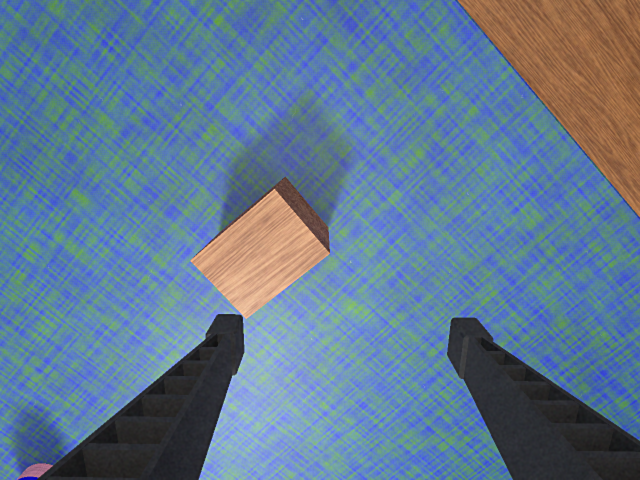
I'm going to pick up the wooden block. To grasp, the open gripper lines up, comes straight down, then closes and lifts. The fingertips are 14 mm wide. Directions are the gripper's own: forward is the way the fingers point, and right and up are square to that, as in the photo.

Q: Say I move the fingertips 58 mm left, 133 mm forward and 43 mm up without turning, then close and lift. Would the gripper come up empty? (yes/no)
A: yes

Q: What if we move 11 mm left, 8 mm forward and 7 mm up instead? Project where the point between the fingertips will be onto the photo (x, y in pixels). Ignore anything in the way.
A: (319, 308)

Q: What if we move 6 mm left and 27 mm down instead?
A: (328, 394)

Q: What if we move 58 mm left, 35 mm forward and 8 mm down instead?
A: (220, 312)

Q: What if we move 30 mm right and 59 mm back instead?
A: (486, 464)
